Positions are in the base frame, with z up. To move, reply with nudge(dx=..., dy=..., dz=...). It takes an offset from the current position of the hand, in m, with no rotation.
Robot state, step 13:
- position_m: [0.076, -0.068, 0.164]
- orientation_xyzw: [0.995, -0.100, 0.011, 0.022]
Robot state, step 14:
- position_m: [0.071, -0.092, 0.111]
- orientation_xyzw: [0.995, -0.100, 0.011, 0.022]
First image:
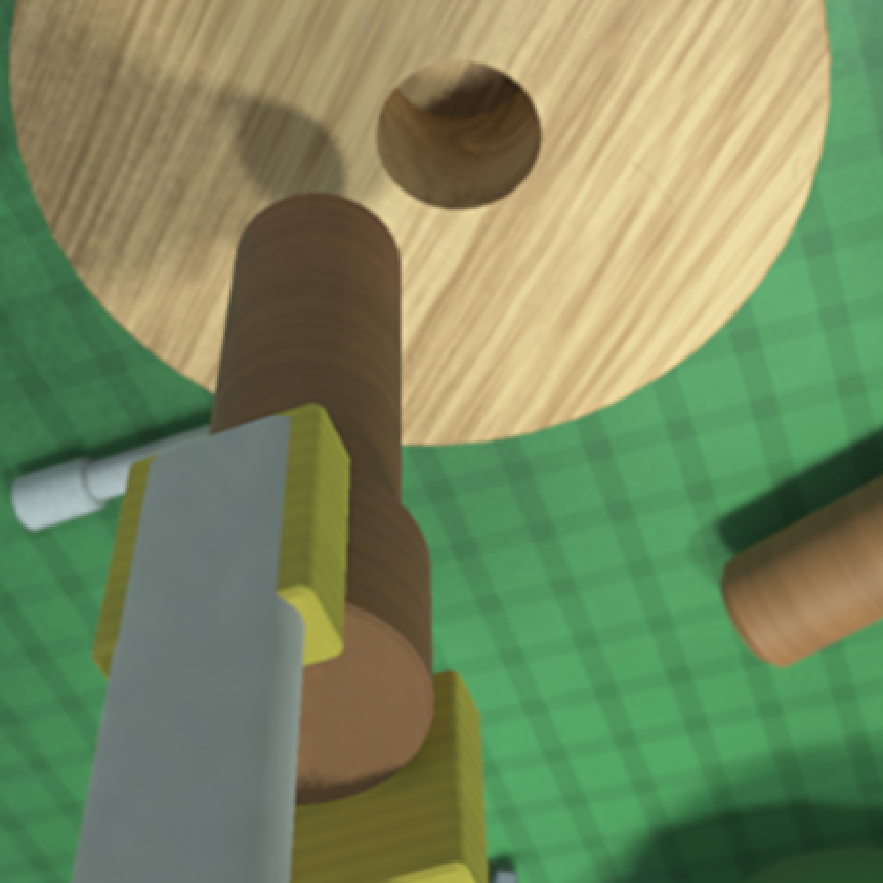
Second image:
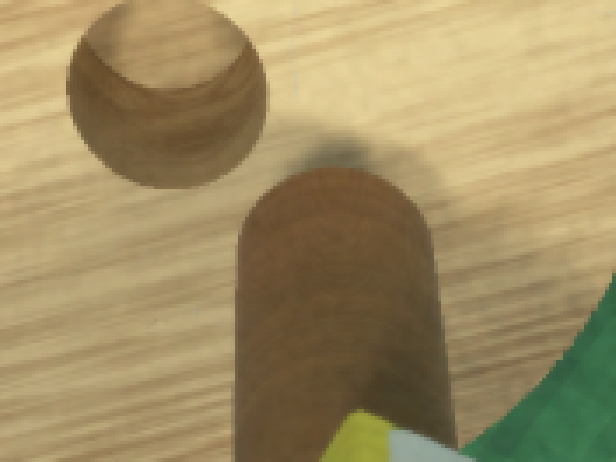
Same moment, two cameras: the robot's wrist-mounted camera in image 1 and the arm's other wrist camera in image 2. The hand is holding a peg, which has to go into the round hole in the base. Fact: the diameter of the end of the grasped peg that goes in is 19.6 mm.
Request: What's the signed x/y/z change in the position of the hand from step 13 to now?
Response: [-0.005, -0.024, -0.053]

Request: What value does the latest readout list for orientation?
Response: [0.995, -0.100, 0.011, 0.022]

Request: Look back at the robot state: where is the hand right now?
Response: [0.071, -0.092, 0.111]

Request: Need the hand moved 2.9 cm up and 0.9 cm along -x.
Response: nudge(dx=-0.009, dy=0.000, dz=0.029)
